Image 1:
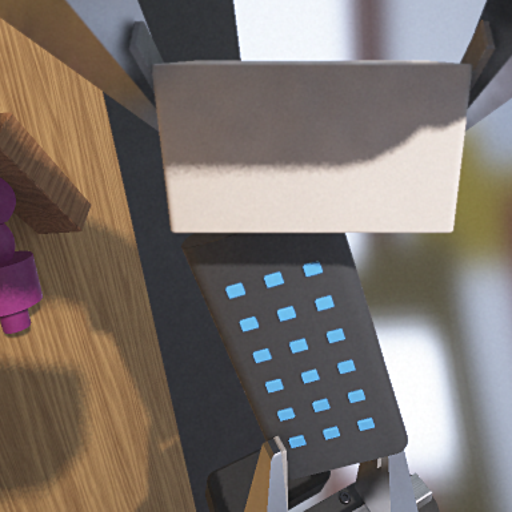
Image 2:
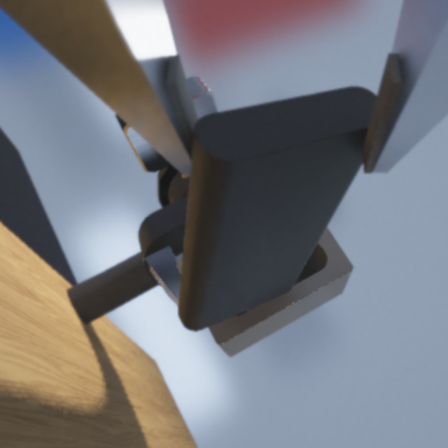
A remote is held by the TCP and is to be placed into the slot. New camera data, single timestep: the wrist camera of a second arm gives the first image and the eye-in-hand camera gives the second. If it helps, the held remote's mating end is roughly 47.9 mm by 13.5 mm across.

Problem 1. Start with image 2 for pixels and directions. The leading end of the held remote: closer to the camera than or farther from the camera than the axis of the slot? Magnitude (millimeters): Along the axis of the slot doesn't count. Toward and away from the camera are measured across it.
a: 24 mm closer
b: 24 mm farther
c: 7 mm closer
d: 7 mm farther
c

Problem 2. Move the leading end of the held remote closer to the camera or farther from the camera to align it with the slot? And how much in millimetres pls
farther, 7 mm

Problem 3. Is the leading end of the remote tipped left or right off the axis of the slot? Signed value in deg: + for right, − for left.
-16

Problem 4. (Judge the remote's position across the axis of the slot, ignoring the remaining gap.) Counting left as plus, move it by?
-16 mm

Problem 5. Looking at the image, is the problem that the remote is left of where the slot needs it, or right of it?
It's left of it.

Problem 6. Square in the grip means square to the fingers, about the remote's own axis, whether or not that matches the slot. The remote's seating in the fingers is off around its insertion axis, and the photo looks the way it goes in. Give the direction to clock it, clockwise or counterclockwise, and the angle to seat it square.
clockwise, 29°

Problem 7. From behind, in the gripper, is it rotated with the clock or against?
against

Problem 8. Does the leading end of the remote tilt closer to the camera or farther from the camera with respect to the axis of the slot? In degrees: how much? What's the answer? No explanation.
closer, 6°

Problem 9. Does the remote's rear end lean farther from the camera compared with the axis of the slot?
yes
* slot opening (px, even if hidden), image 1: (315, 194)
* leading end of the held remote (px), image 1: (257, 220)
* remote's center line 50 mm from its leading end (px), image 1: (307, 354)
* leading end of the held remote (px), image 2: (238, 296)
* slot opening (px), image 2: (274, 277)
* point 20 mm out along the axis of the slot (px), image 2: (272, 261)
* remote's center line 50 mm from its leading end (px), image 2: (263, 226)
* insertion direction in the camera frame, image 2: [-0.01, 0.38, 0.92]
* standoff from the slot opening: 9 mm
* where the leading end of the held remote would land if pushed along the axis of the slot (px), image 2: (240, 301)
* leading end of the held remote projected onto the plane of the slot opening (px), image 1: (256, 191)

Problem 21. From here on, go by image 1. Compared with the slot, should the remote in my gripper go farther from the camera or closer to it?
It should go closer to the camera.

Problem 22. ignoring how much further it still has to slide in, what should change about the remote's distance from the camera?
make it closer
